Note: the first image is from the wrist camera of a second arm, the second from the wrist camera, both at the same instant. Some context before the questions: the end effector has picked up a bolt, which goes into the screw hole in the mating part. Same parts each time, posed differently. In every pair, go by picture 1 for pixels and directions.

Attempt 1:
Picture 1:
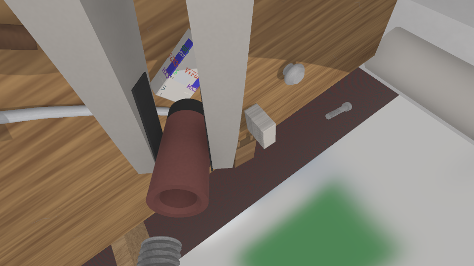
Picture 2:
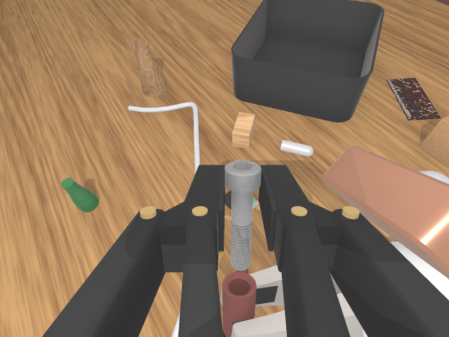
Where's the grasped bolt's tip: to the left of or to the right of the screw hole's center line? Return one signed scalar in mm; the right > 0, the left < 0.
-2.4
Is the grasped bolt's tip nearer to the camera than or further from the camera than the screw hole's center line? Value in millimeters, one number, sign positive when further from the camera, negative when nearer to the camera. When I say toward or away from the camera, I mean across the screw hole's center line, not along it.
-0.4
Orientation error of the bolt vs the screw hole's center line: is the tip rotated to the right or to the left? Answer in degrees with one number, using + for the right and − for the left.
-0.3
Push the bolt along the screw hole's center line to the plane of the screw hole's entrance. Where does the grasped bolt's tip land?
[169, 201]
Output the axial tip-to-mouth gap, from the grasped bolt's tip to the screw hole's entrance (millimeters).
12.0 mm

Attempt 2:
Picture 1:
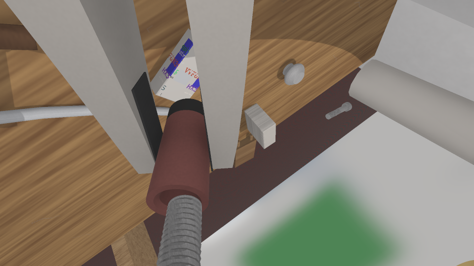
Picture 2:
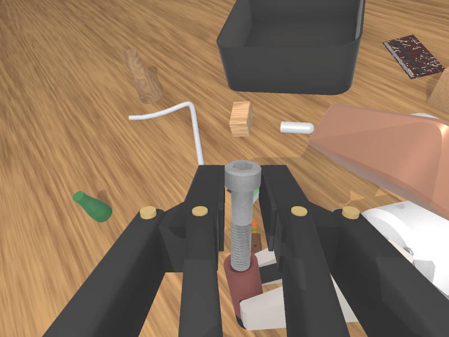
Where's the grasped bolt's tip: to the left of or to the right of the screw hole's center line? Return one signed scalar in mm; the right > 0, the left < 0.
2.2
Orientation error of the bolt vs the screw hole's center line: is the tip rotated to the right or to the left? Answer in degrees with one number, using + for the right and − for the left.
-0.1
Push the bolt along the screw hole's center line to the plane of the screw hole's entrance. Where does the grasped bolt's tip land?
[185, 202]
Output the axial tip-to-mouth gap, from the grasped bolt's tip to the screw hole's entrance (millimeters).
0.9 mm

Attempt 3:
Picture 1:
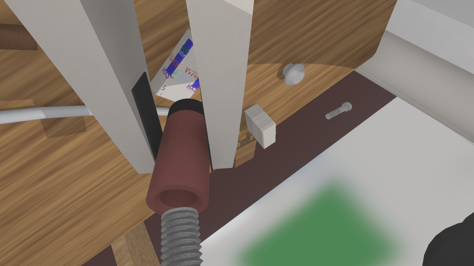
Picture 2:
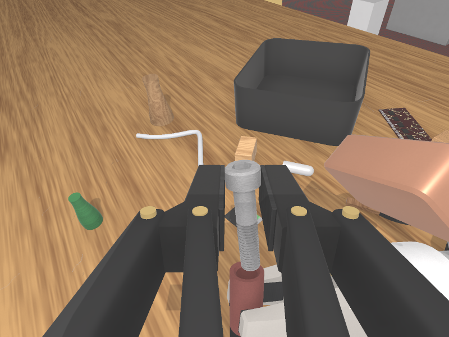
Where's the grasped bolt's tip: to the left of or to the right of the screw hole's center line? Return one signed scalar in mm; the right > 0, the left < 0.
1.0
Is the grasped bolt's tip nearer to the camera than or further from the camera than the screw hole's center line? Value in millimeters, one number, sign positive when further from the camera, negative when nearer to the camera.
-1.7
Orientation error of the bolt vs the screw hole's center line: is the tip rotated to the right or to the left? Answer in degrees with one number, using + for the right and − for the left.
-9.4
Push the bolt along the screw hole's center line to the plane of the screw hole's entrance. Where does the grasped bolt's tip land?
[181, 199]
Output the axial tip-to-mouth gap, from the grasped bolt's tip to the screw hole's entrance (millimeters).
4.5 mm

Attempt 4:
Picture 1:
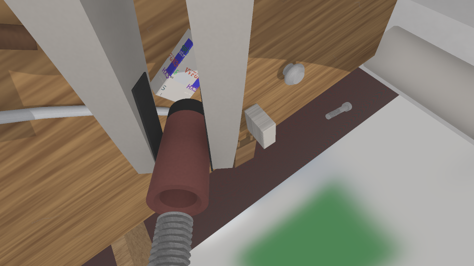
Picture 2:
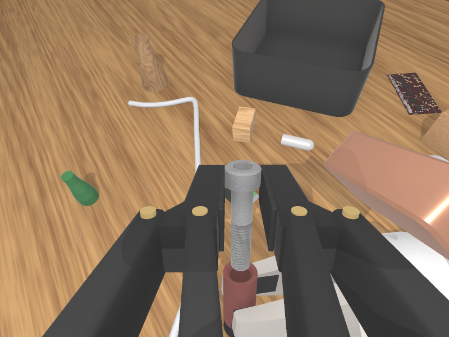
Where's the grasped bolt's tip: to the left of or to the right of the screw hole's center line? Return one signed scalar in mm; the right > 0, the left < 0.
0.0
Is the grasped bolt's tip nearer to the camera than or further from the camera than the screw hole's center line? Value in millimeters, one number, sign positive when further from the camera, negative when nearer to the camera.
0.0
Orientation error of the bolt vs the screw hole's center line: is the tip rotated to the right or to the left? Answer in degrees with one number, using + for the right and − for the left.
0.0
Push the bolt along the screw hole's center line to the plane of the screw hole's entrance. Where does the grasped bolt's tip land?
[177, 202]
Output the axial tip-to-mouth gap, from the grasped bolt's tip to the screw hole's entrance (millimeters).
5.3 mm
